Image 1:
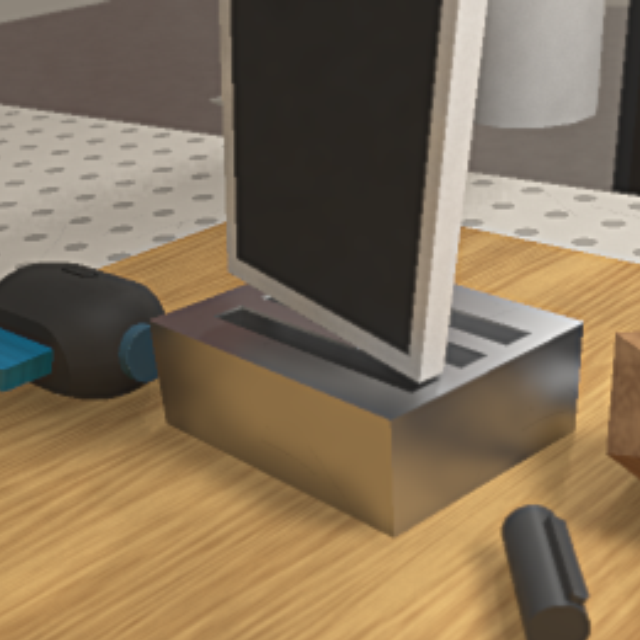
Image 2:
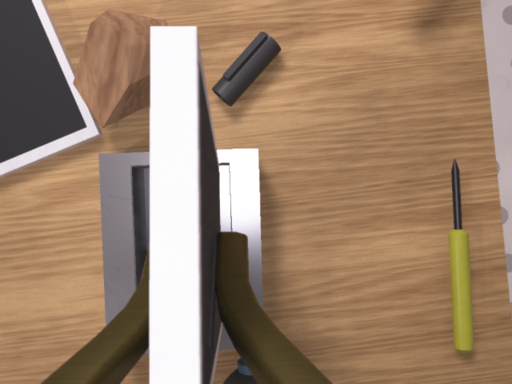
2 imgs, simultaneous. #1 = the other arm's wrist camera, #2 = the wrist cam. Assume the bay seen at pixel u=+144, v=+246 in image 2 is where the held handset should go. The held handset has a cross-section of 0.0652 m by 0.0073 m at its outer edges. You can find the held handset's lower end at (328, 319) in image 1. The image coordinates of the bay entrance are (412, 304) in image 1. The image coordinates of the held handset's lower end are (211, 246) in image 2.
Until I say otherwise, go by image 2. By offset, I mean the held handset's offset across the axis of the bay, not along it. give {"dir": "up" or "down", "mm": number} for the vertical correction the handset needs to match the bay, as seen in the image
{"dir": "down", "mm": 0.8}
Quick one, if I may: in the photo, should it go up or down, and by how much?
Down, 0.8 mm
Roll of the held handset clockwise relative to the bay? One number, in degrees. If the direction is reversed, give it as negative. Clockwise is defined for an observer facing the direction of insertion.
1
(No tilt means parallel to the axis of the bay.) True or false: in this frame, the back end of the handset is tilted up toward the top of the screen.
True
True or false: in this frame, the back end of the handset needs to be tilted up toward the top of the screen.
False
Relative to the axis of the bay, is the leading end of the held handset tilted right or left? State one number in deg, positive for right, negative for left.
0
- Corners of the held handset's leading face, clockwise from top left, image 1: (227, 272), (250, 264), (442, 372), (419, 384)
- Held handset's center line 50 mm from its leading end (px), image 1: (337, 92)
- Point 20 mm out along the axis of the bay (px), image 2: (135, 253)
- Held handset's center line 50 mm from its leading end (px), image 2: (204, 243)
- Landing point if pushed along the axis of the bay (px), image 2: (212, 244)
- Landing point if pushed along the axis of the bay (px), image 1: (330, 339)
